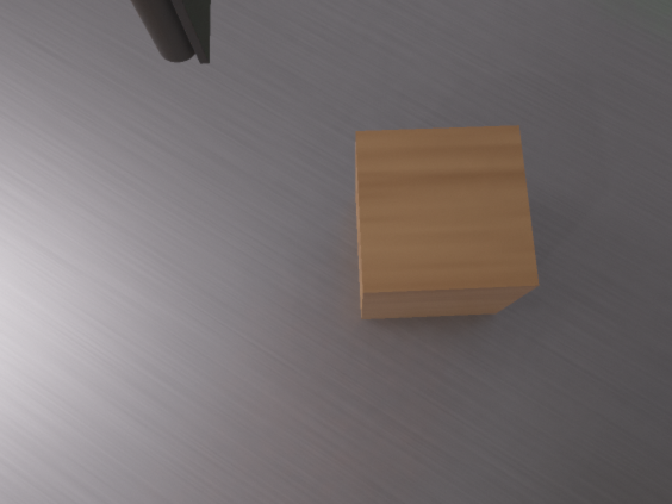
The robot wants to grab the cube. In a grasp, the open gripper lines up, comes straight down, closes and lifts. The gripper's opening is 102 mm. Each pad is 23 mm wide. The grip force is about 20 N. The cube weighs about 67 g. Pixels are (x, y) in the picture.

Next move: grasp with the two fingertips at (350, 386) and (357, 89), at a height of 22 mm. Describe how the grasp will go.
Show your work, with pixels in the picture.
Way in: clear.
The fingers overlap it by 26 mm from their tips.
Width at the pads: 48 mm
Once gripped, the pads press on it head-on.
Weight: about 67 g
Center of mass: (432, 231), 22 mm horizontally from the middle of where it's gripped
The pads can hold that.
Answer: It's held firmly, and lifts cleanly.
